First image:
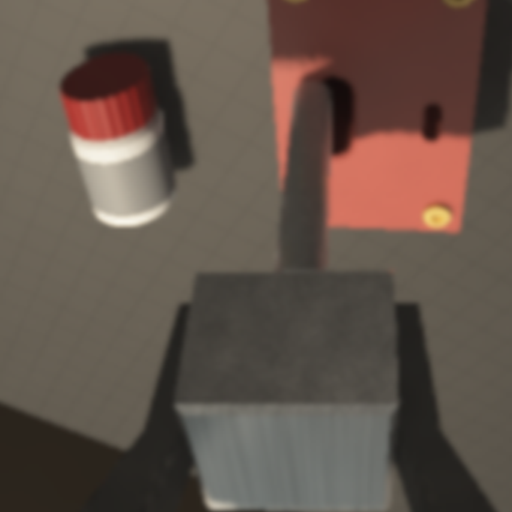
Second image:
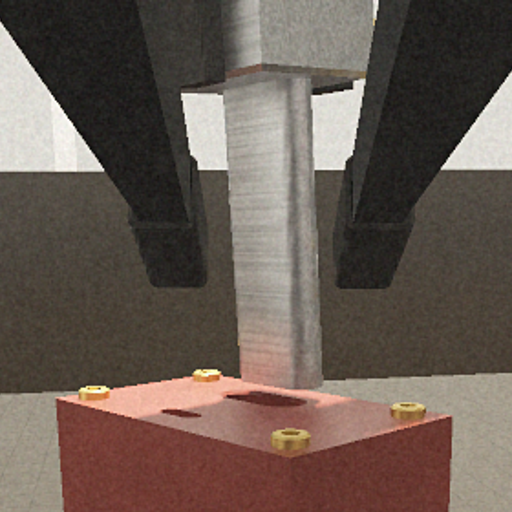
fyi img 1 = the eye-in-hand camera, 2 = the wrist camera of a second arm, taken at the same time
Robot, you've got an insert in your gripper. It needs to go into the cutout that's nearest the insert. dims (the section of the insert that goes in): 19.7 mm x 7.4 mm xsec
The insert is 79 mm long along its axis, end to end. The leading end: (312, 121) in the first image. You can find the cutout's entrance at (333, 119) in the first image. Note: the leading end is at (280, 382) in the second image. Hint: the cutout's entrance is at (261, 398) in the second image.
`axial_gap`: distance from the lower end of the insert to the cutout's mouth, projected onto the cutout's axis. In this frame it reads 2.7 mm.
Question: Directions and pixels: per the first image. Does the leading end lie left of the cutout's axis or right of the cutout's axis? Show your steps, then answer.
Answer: Leading end at (312, 121), cutout at (333, 119)
Gap along the axis ≈ 2.7 mm
Pushed straight in, it lands at (313, 113)
Its miss has a component of 20.8 px left
Scale that way ≈ 4.96 px/mm
Offset = 20.8 / 4.96 = 4.2 mm
Final answer: Left
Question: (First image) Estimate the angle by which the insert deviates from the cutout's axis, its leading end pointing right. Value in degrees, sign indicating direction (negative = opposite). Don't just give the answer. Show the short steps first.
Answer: Leading end at (312, 121)
50 mm back along its center line: (300, 308)
If it were straight, that would be at (281, 307)
The difference has a component of 18.6 px right
At about 6.42 px/mm, that's 18.6 / 6.42 = 2.9 mm
Its back end leans asin(2.9 / 50) = 3° that way, so its leading end points left
Final answer: -3
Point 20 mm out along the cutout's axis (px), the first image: (325, 181)
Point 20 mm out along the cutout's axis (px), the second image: (260, 294)
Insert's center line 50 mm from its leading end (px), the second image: (266, 111)
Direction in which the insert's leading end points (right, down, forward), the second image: [0.06, 0.96, 0.27]
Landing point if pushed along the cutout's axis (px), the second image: (281, 396)
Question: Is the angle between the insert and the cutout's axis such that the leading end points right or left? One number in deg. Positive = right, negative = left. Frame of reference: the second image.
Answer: +2
